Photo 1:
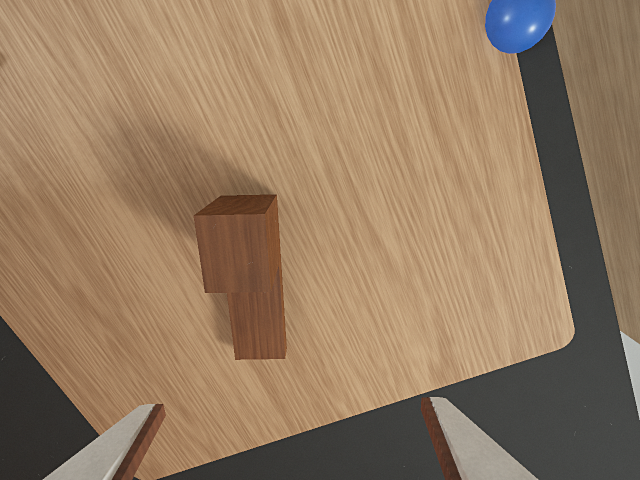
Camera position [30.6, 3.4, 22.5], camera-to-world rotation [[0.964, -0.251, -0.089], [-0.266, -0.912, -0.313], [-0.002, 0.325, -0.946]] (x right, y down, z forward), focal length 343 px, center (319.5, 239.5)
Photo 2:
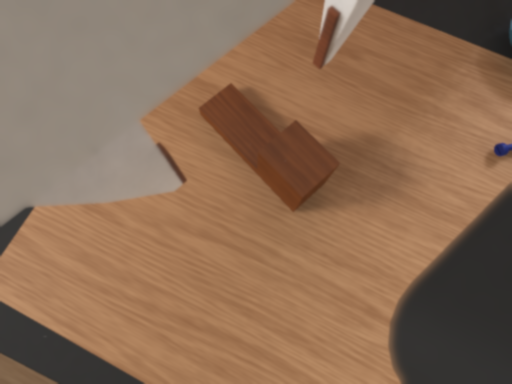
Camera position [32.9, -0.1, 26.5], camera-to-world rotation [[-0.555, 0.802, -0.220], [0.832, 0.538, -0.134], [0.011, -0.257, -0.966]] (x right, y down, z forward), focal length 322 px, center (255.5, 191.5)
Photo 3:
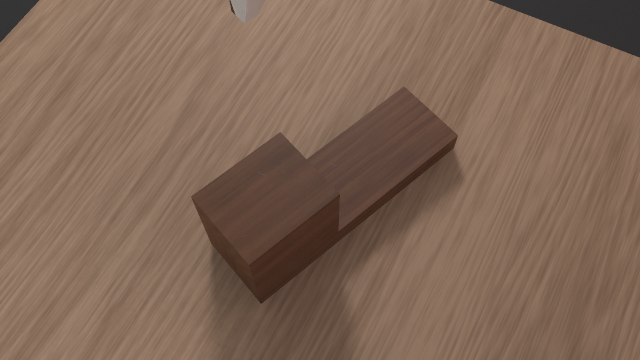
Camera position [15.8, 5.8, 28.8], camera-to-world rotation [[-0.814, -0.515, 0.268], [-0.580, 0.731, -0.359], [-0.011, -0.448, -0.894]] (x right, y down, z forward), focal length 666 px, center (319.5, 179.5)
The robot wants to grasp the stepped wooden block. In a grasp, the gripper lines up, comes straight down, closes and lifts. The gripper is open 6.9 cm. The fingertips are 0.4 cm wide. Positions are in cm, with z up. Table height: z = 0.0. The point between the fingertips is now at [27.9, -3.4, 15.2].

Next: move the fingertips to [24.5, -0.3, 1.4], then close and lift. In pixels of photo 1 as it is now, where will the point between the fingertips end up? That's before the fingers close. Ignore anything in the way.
[243, 209]

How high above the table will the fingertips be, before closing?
1.4 cm

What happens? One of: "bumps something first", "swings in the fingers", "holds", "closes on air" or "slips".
holds

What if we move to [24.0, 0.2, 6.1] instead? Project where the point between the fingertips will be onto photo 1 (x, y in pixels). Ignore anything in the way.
[209, 224]

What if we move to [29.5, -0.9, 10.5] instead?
[322, 248]

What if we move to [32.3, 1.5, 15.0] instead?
[419, 189]

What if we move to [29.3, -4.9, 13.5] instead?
[350, 392]

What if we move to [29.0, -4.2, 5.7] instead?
[329, 275]

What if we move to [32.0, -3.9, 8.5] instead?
[395, 279]

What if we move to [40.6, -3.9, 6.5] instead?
[561, 218]
